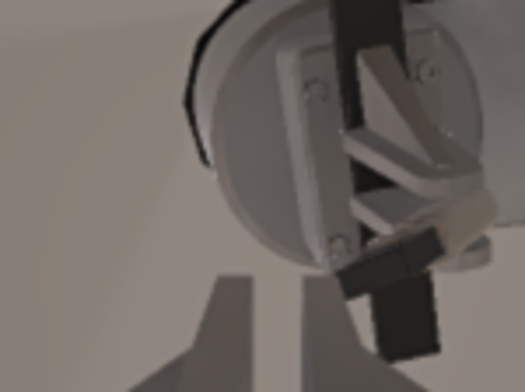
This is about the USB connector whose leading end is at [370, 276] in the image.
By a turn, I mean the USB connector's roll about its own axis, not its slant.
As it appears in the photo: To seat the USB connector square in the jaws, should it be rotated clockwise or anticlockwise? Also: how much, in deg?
Clockwise, 20°

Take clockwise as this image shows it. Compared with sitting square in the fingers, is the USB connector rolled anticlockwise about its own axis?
Yes
